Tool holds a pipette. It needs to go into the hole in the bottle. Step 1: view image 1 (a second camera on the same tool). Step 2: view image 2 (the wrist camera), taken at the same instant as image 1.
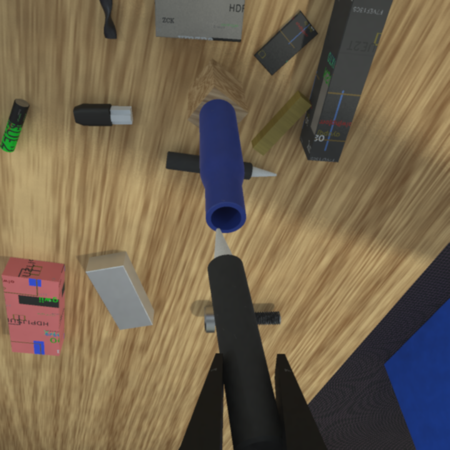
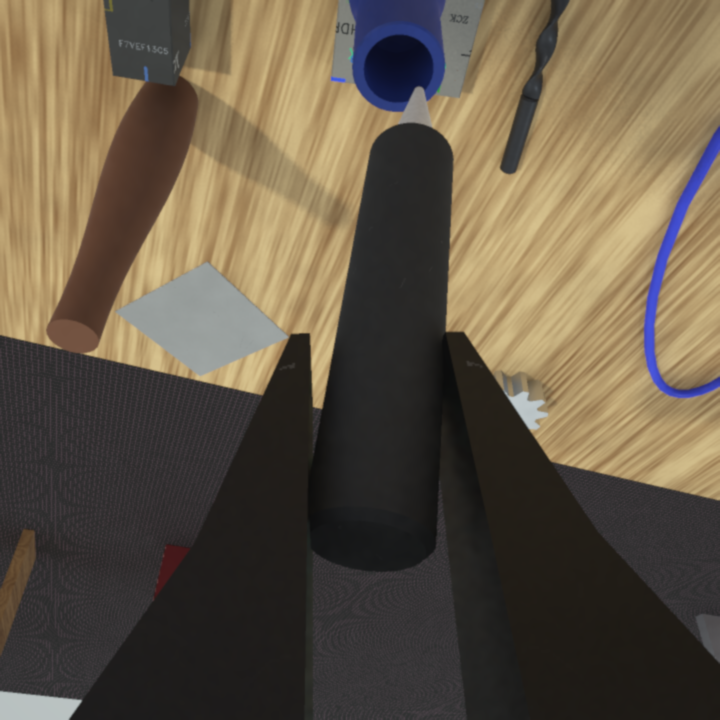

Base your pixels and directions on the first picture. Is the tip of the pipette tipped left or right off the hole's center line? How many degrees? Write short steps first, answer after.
Tip at (218, 229)
50 mm back along its center line: (235, 321)
If it were straight, that would be at (223, 323)
The difference has a component of 12.1 px right
At about 2.82 px/mm, that's 12.1 / 2.82 = 4.3 mm
Its rear end leans asin(4.3 / 50) = 5° that way, so its tip points left
=> 5° left
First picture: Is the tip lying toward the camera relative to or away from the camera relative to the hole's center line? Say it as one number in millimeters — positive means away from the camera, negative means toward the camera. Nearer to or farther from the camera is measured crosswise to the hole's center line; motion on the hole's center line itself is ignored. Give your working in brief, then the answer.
The first picture: tip at (218, 229), hole at (226, 218)
The second picture: tip at (419, 91), hole at (398, 69)
Let g be the gap along the axis, d the offset away from the first picture's camera, and s the offset to the right in the first picture
s ≈ -3.9 mm
In the first picture it looks 4.8 mm out along the axis: 0.64 g + 0.77 d + 0.01 s = 4.8
In the second picture it looks 4.0 mm out along the axis: 0.45 g - 0.89 d - 0.05 s = 4.0
Solving: g = 7.9 mm, d = -0.3 mm
=> -0.3
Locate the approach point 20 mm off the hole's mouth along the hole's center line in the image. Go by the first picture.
(228, 248)
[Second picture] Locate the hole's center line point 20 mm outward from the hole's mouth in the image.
(399, 123)
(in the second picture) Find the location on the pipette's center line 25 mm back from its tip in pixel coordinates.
(410, 166)
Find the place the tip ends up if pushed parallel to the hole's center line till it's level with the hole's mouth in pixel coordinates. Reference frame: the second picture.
(418, 71)
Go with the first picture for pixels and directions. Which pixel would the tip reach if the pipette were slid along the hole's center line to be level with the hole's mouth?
(217, 218)
